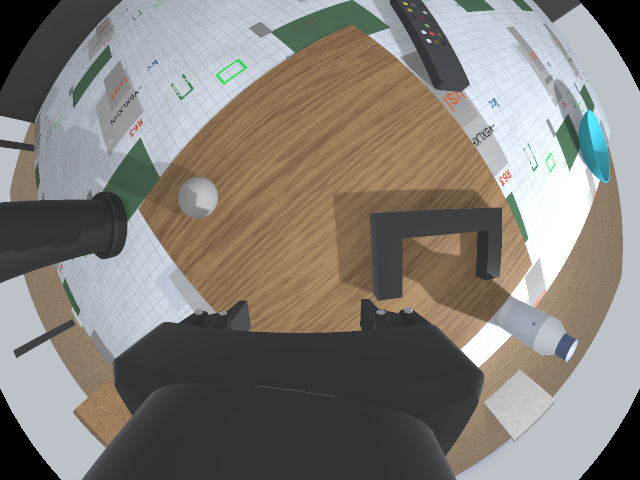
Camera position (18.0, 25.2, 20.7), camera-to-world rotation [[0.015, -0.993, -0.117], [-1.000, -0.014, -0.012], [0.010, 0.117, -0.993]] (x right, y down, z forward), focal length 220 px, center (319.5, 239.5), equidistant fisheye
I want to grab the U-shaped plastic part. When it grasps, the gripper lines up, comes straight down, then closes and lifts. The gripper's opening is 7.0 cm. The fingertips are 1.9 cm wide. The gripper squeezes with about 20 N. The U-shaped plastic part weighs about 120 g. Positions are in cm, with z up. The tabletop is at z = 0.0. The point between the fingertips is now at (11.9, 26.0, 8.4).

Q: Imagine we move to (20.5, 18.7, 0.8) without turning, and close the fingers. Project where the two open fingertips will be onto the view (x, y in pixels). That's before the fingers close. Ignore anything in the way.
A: (350, 188) and (420, 189)

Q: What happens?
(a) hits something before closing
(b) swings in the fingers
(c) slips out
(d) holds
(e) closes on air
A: e

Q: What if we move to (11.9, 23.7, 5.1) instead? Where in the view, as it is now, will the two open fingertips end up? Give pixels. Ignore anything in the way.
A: (290, 297) and (381, 293)

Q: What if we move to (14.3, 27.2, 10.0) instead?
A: (217, 285) and (347, 285)

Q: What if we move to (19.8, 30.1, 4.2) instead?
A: (214, 194) and (299, 188)

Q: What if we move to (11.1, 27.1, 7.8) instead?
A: (236, 319) and (340, 320)
